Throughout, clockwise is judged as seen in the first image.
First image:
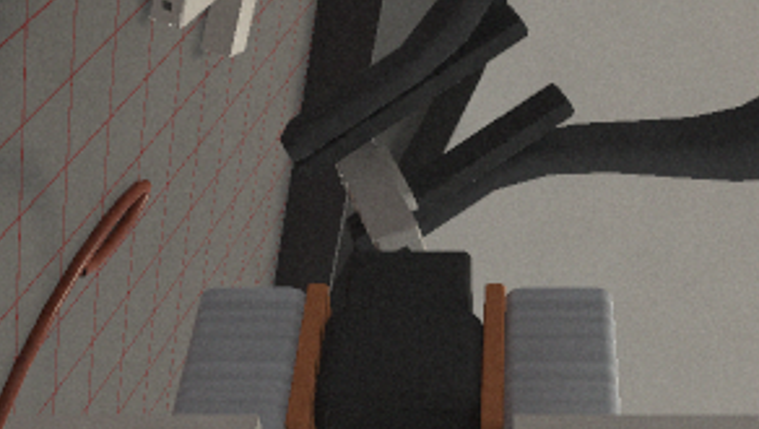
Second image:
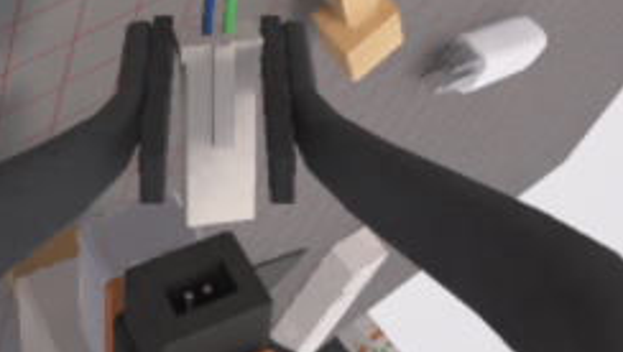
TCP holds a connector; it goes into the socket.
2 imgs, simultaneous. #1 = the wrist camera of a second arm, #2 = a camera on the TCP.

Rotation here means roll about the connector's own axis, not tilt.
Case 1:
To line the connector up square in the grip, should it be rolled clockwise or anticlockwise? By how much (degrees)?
anticlockwise, 11.9°
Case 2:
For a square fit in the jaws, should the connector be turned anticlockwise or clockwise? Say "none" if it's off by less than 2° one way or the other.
anticlockwise
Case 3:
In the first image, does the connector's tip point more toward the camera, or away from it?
toward
